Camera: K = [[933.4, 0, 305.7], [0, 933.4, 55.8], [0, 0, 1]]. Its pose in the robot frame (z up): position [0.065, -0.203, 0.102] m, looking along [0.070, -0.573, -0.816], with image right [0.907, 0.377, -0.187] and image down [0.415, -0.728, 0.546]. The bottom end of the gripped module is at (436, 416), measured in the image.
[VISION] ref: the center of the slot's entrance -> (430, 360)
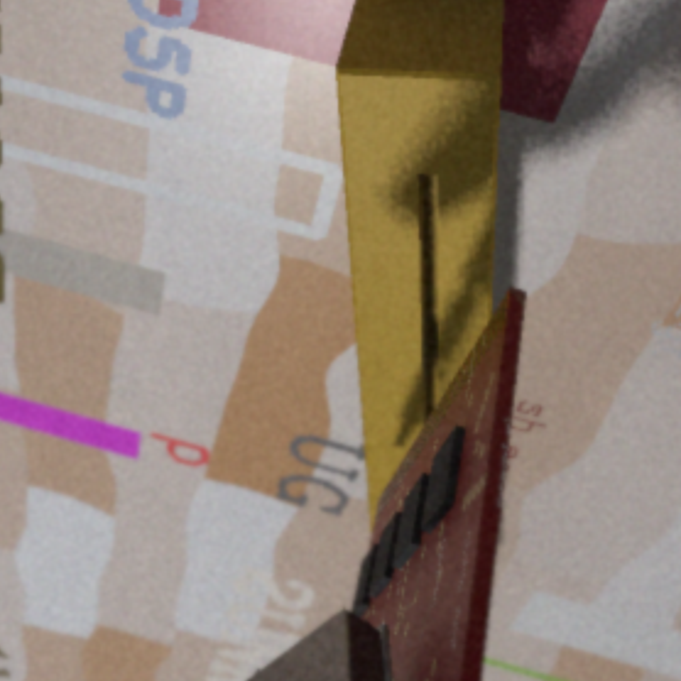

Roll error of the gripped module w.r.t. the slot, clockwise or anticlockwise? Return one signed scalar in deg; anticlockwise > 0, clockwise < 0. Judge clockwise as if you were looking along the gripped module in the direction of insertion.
-15
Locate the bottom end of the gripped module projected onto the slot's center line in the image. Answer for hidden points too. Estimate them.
(421, 449)
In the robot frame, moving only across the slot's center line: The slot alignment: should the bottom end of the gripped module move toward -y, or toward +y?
-y
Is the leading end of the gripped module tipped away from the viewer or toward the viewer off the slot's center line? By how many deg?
12° toward
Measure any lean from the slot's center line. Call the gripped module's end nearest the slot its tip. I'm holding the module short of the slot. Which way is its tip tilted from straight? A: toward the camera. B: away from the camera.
A
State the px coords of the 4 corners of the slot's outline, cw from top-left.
(418, 177), (437, 178), (439, 498), (424, 496)
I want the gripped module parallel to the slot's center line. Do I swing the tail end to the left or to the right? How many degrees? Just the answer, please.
5° right
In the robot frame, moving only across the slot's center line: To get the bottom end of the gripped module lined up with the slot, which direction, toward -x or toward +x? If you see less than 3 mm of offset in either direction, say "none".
none
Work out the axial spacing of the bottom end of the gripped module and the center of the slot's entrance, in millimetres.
14
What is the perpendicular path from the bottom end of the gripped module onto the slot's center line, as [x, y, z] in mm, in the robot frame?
[1.5, -7.2, 0.0]
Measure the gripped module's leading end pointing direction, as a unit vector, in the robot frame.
[-0.01, 0.22, -0.97]
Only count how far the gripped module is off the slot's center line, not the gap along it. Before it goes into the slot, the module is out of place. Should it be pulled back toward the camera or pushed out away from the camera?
Pushed out
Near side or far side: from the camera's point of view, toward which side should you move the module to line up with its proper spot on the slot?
Far side
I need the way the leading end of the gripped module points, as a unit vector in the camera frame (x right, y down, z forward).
[0.26, -0.70, 0.67]
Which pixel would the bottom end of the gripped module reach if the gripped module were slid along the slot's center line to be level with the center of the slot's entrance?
(444, 326)
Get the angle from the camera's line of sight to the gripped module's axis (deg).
66
